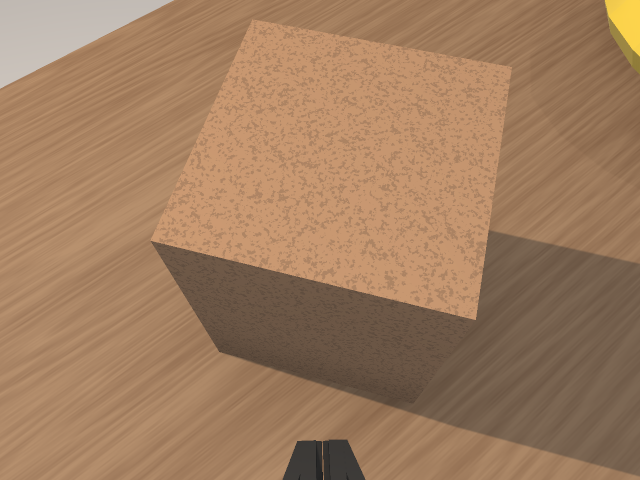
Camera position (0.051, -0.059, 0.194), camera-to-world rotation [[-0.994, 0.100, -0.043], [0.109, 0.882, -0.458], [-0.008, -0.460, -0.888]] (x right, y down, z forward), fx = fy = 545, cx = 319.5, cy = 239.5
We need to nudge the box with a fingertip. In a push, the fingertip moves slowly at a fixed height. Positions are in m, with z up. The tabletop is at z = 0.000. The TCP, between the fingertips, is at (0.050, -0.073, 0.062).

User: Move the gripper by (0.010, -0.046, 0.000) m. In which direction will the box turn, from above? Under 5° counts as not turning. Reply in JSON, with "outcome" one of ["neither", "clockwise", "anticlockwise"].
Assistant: {"outcome": "clockwise"}

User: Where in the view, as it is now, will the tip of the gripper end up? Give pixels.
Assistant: (265, 272)

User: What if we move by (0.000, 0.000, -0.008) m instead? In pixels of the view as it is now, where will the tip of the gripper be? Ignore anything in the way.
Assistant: (322, 454)

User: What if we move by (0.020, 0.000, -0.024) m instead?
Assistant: (248, 470)
